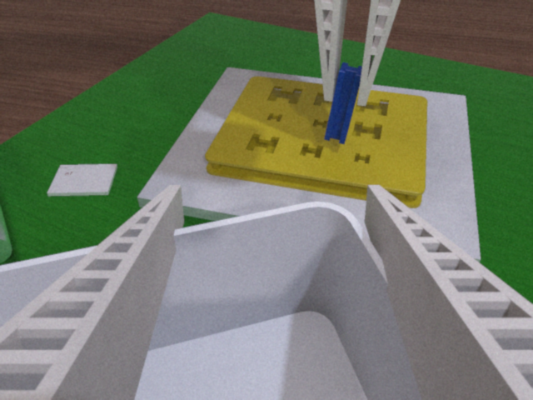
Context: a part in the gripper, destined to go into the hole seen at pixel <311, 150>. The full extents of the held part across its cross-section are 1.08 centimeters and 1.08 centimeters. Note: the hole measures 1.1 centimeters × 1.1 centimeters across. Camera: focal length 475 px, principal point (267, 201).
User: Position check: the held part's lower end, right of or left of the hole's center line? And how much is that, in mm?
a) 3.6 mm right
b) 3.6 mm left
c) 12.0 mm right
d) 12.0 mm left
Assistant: c
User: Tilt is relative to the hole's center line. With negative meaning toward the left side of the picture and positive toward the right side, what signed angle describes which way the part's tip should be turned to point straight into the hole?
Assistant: +6°
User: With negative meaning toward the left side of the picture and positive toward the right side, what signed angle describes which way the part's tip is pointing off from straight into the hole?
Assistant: -6°
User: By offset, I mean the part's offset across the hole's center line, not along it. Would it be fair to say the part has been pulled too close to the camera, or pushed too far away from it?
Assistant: pushed
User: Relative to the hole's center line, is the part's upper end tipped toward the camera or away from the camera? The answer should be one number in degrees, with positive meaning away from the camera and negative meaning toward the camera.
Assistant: 2
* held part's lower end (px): (335, 137)
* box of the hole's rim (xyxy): [299, 143, 323, 157]
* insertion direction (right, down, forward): [0.00, 0.74, 0.67]
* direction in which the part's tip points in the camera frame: [-0.11, 0.75, 0.65]
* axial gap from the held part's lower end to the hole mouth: 7.7 mm
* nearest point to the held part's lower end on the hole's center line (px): (312, 138)
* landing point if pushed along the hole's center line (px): (334, 149)
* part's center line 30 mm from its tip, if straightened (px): (341, 85)
